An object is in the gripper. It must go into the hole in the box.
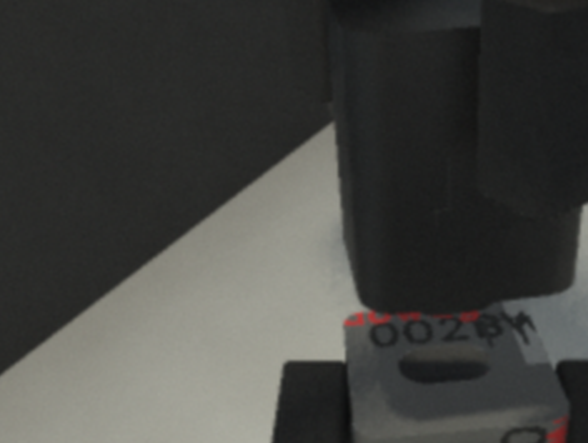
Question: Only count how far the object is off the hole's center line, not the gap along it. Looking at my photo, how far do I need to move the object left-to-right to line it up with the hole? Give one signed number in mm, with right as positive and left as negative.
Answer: -1.2 mm
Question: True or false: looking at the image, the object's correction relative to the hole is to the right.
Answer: False
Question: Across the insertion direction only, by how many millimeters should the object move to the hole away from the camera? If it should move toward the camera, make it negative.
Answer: +2.4 mm
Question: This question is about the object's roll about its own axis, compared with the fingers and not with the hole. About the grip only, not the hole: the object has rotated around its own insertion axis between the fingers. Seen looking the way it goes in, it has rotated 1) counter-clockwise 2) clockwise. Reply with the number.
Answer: 2
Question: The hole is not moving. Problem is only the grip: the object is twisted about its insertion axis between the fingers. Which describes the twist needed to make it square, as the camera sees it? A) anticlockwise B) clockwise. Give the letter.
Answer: A
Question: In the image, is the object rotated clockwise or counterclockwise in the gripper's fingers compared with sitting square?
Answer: clockwise
